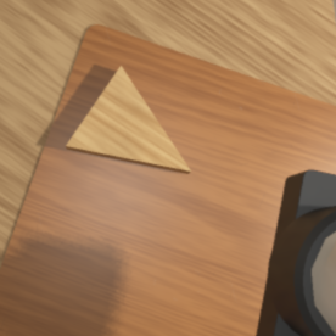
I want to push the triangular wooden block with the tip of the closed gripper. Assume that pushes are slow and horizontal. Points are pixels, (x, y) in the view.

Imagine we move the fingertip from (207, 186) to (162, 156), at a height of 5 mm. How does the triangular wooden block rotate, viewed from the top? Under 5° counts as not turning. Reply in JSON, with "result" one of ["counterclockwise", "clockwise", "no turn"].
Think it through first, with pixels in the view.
In the view, it goes mostly left.
The center of mass is at (125, 129).
The push's line passes through the center of mass.
Pushing left, through the center of mass, slides it with almost no turn.
Answer: {"result": "no turn"}
